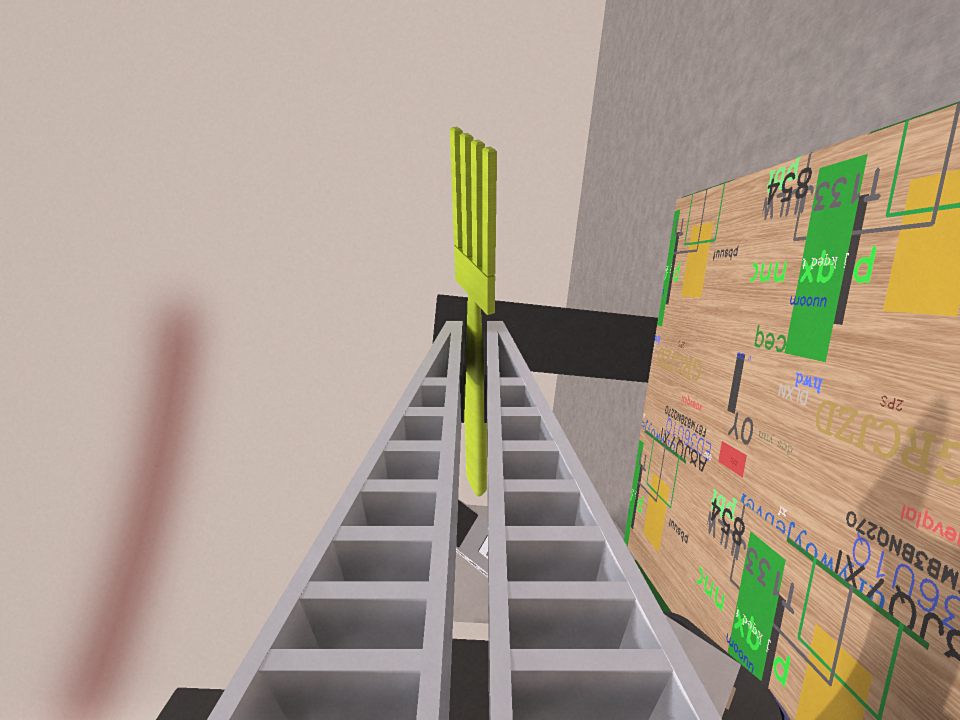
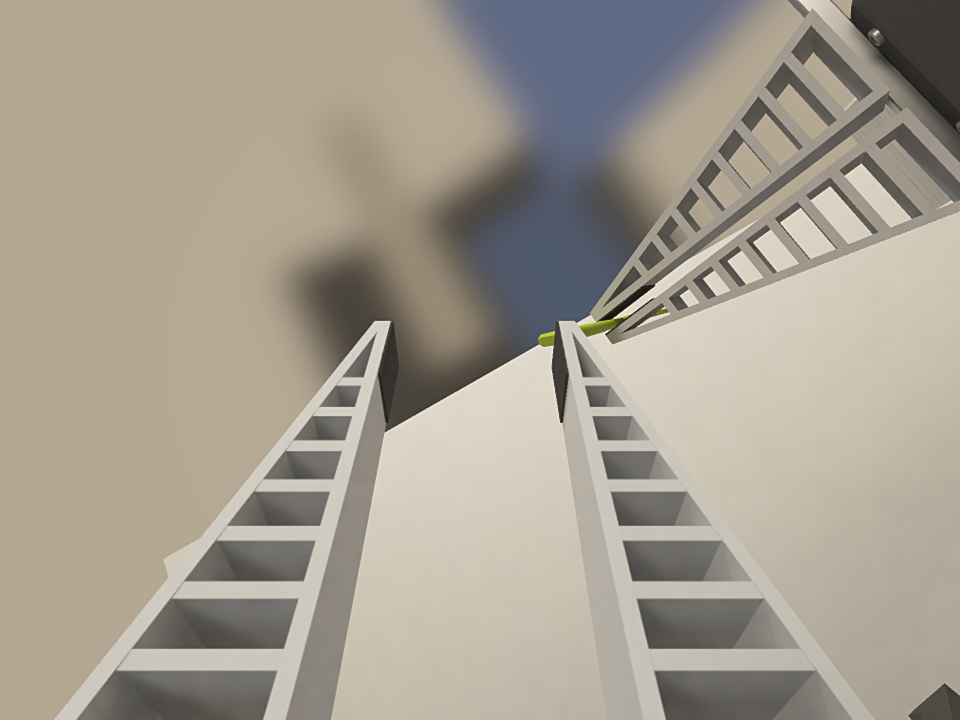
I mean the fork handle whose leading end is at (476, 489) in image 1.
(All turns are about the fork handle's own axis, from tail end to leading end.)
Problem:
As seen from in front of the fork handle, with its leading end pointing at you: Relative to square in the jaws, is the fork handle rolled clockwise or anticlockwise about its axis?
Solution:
Clockwise

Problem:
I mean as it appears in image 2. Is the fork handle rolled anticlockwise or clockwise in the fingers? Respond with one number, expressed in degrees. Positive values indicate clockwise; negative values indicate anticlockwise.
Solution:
26.7

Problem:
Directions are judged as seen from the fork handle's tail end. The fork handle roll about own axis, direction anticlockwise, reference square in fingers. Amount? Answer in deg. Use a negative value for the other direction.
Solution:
26.7
